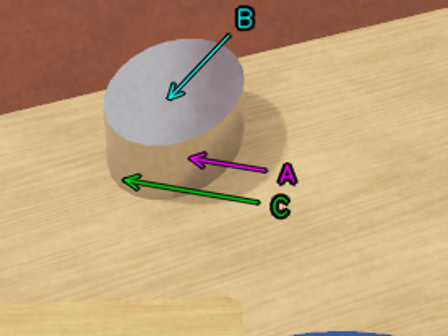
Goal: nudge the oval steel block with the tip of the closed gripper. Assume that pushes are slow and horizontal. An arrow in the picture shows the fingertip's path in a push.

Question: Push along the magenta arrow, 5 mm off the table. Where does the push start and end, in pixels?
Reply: From (265, 170) to (190, 158)

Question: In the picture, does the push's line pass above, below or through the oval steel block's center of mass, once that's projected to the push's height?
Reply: Below it

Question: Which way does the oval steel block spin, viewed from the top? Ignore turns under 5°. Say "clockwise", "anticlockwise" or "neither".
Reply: clockwise
